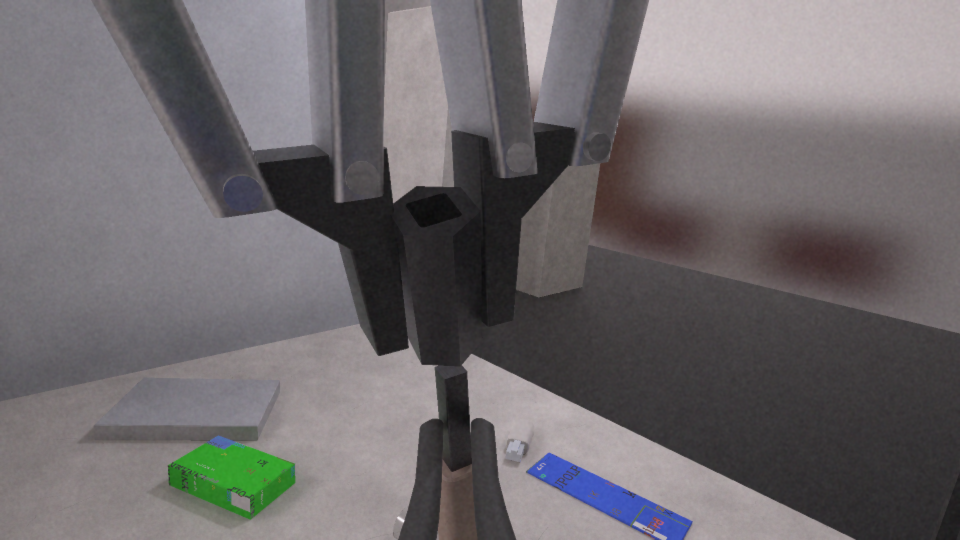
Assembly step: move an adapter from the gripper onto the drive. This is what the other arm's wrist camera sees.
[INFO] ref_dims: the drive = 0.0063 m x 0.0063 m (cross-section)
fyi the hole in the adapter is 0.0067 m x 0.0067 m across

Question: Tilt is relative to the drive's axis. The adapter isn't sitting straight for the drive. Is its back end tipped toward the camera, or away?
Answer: Toward
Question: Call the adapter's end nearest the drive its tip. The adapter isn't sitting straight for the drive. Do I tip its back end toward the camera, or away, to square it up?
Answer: Away
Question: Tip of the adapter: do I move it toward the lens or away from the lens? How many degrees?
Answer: Toward the lens, 20.9°
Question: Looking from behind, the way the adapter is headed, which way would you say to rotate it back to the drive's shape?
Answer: Counterclockwise.
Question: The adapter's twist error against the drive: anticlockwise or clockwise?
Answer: The twist error is clockwise.
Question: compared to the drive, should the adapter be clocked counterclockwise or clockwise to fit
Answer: counterclockwise
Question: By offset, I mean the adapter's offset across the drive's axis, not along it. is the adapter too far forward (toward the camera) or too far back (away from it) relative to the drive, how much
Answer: too far forward, 24.6 mm
